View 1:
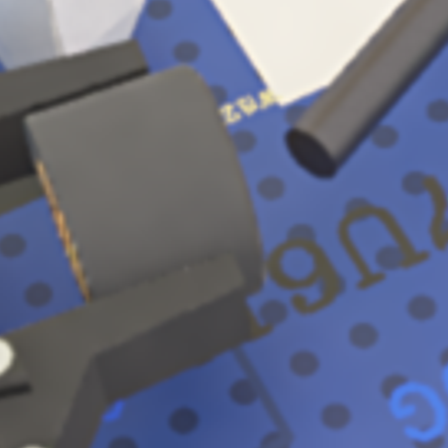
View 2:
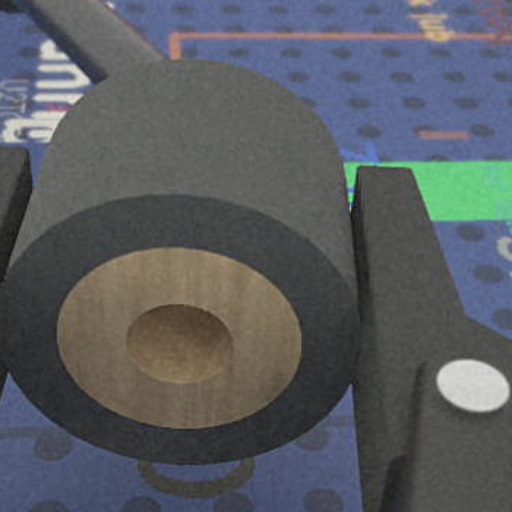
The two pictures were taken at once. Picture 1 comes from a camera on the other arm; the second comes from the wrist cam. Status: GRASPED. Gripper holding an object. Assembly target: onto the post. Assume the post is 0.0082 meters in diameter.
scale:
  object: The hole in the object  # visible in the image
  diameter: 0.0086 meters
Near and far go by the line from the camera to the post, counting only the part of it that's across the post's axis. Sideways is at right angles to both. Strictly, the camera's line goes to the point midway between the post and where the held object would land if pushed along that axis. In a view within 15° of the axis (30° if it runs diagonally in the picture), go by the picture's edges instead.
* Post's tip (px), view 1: (310, 154)
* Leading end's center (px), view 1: (227, 179)
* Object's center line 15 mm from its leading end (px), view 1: (114, 218)
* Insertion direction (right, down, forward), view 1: [0.60, -0.76, 0.25]
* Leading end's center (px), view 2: (195, 192)
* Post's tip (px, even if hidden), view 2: (201, 139)
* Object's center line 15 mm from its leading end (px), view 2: (185, 292)
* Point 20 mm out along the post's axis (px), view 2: (307, 240)
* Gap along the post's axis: 9 mm
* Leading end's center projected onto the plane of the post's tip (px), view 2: (151, 146)
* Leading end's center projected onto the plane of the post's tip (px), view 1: (272, 128)
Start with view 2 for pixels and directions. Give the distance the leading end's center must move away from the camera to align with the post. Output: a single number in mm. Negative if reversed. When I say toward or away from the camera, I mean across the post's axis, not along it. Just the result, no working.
4
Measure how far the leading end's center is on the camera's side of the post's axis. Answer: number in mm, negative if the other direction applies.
4
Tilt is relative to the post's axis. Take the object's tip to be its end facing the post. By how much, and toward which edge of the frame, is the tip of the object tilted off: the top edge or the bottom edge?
25° toward the top edge
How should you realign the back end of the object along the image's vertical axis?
Tilt it up
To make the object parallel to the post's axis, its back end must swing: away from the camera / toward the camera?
Away
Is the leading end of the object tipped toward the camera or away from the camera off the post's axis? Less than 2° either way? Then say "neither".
Away
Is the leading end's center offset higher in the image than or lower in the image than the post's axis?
Lower
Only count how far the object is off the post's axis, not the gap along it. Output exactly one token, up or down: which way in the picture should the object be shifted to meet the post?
up
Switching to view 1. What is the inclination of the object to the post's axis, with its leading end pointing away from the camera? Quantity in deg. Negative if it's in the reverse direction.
-16
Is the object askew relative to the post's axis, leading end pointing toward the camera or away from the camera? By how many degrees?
16° toward
